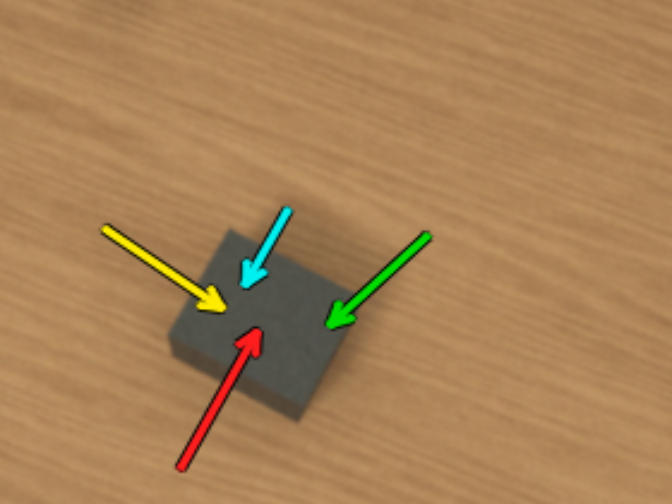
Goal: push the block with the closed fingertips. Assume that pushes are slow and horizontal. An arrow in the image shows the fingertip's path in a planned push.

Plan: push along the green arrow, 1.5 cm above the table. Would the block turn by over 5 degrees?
Yes.
